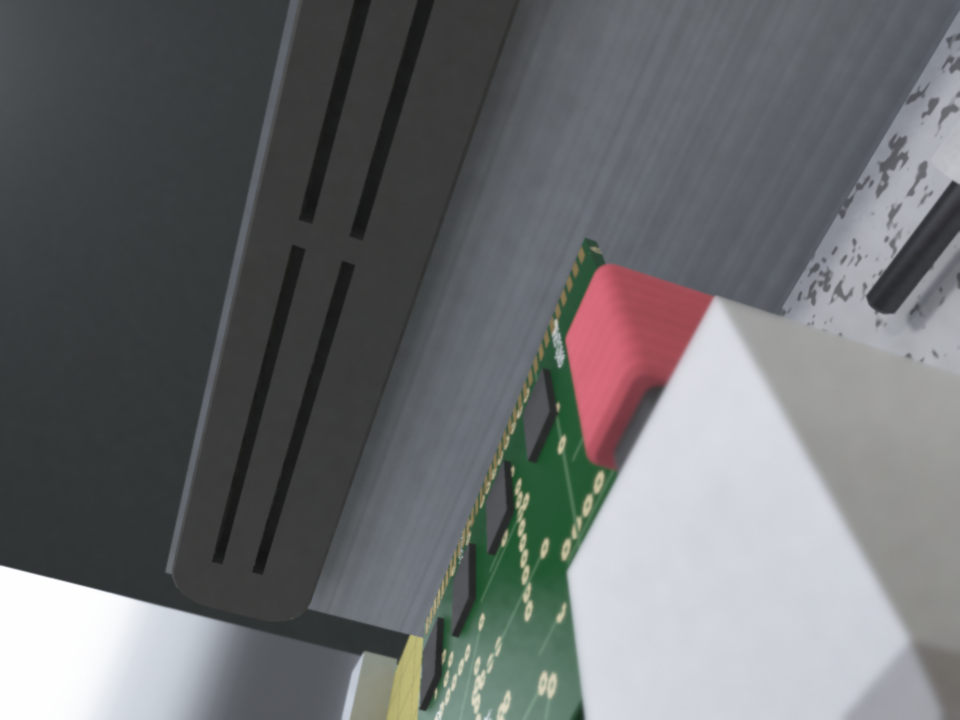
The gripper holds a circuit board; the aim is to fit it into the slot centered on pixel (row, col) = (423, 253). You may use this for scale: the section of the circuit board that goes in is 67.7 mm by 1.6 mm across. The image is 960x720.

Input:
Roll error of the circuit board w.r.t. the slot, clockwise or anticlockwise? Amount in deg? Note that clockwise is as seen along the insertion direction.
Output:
0°
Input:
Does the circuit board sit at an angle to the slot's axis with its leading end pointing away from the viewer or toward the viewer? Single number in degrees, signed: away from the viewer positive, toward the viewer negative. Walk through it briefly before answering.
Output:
Leading end at (499, 455)
30 mm back along its center line: (507, 606)
If it were straight, that would be at (501, 618)
The difference has a component of 12.6 px toward the viewer
At about 6.7 px/mm, that's 12.6 / 6.7 = 1.9 mm
Its tail end leans asin(1.9 / 30) = 4° that way, so its leading end points away from the viewer
=> 4
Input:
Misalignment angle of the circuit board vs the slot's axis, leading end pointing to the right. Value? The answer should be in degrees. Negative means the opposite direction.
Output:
0
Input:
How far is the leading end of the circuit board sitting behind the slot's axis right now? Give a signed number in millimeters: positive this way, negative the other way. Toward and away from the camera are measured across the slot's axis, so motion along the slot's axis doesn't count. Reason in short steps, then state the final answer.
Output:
Leading end at (499, 455), slot at (253, 423)
Gap along the axis ≈ 21.0 mm
Pushed straight in, it lands at (499, 378)
Its miss has a component of 96.4 px toward the viewer
Scale that way ≈ 5.0 px/mm
Offset = 96.4 / 5.0 = 19.3 mm
=> -19.3
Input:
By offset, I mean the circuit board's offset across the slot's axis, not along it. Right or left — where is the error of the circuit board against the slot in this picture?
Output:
Right
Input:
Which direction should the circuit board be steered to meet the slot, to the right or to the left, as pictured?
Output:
It should be steered to the left.
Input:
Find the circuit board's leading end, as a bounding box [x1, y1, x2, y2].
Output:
[426, 246, 592, 620]
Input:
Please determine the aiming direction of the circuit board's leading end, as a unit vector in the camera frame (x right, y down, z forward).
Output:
[-0.01, -0.45, 0.89]
